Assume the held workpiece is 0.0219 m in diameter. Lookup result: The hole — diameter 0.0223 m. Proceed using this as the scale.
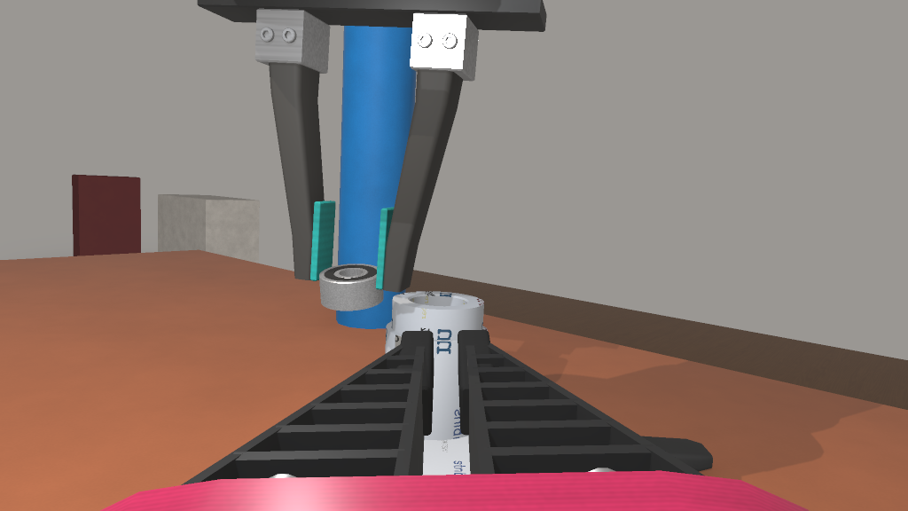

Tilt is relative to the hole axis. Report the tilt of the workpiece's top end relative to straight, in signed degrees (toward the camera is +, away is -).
+9°
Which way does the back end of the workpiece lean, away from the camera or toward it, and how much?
Toward the camera, 9 degrees.
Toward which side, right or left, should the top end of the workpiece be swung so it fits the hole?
right
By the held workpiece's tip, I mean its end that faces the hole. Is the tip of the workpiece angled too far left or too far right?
Too far right
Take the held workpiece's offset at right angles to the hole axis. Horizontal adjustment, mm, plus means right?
31.6 mm
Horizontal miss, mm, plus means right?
-31.6 mm
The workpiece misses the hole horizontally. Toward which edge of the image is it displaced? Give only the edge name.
left
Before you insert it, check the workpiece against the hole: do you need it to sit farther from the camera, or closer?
Farther
